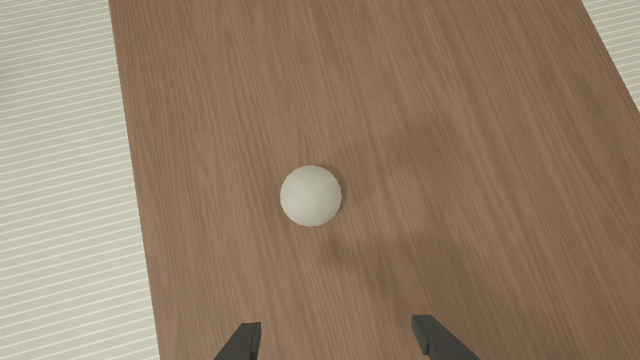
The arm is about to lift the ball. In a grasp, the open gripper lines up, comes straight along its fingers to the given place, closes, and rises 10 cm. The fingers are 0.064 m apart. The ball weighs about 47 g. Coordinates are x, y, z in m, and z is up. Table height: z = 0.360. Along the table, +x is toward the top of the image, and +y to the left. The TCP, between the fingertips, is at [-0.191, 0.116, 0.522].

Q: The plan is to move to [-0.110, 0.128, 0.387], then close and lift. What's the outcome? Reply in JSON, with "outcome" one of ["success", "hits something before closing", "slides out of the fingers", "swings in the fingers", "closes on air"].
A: {"outcome": "success"}
